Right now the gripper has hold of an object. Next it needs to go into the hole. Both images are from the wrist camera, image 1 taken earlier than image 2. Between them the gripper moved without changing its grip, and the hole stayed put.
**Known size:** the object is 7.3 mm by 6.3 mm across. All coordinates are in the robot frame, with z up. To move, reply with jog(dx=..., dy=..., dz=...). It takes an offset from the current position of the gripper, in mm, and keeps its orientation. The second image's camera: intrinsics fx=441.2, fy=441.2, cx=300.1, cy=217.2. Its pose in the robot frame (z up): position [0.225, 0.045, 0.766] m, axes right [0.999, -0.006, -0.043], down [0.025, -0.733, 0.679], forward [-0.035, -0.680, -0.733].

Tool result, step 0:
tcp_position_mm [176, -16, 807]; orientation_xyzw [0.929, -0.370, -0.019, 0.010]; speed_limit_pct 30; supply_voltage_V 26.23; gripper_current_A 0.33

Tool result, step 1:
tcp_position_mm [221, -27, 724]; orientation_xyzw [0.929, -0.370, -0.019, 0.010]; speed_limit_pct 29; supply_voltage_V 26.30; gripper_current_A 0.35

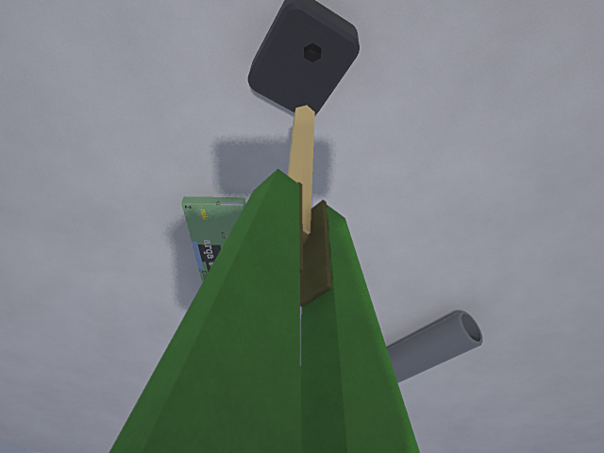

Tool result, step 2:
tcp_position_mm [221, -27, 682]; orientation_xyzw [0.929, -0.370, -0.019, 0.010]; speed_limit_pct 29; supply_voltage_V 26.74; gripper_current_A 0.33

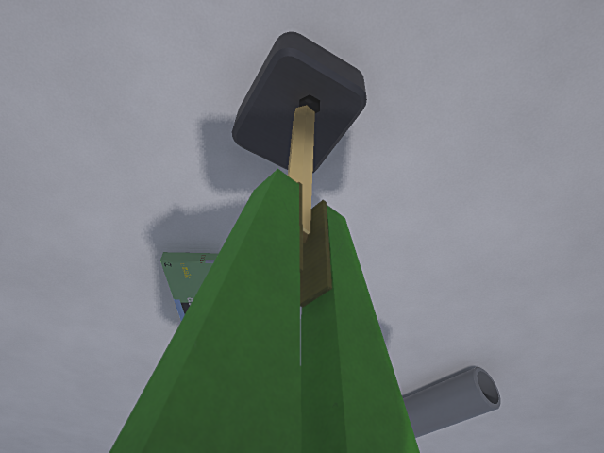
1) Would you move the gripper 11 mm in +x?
jog(dx=11, dy=0, dz=0)

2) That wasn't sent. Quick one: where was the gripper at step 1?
[221, -27, 724]

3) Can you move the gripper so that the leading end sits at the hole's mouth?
jog(dx=2, dy=2, dz=-1)
